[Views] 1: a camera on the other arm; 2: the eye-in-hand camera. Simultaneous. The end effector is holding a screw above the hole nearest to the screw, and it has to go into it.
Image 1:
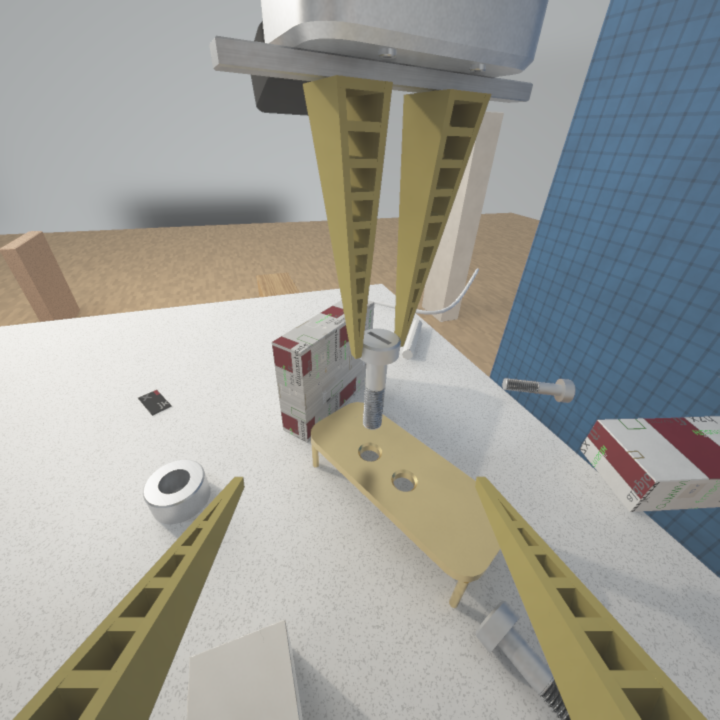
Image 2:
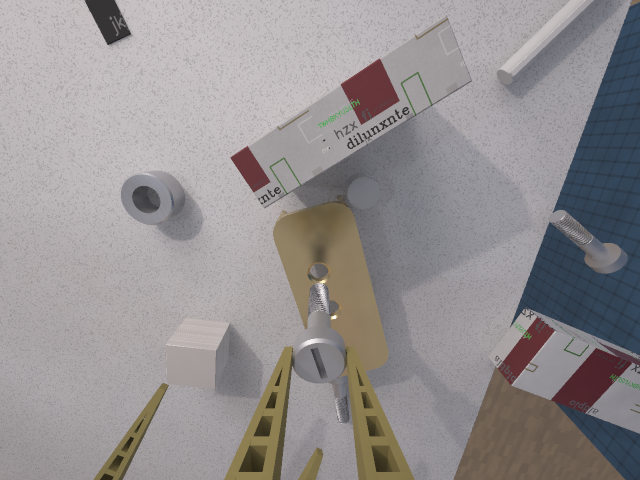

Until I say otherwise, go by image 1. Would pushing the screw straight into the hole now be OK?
Yes. It's lined up and straight, so slide it straight in.
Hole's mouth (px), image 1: (370, 451)
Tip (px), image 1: (372, 423)
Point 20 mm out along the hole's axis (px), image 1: (371, 430)
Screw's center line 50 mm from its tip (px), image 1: (377, 357)
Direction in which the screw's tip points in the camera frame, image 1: [-0.04, 0.83, 0.56]
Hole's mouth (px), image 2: (319, 273)
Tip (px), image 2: (319, 291)
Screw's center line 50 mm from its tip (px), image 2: (319, 344)
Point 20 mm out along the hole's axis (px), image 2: (319, 286)
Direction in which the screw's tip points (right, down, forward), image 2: [0.00, -0.32, 0.95]
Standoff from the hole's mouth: 26.3 mm
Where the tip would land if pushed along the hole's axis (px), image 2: (319, 273)
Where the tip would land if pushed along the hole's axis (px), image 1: (369, 451)
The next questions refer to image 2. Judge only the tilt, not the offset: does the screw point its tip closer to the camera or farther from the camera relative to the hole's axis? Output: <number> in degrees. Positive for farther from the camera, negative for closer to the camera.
0
